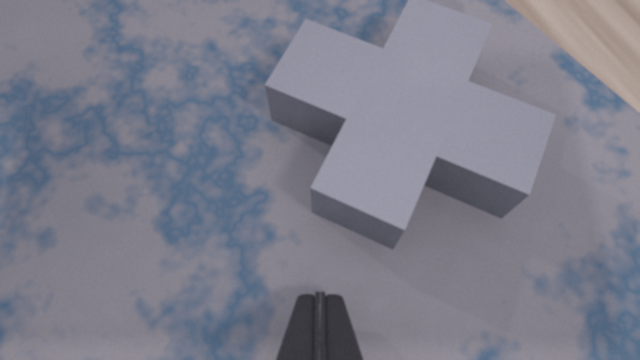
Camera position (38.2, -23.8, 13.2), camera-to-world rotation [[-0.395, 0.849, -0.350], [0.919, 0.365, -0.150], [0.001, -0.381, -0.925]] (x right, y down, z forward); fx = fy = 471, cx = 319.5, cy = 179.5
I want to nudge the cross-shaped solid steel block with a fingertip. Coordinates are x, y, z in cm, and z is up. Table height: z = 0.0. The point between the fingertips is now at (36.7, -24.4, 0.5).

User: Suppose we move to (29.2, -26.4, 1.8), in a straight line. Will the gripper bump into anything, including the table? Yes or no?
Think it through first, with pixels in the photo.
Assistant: Path of the gripper's tip: (320, 306) to (357, 37)
Height above the table: 0.5 cm to 1.8 cm
After 2.1 cm, a finger hits the cross-shaped solid steel block at (347, 216).
Answer: Yes

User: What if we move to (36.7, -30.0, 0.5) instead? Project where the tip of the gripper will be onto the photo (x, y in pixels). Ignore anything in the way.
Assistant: (135, 224)
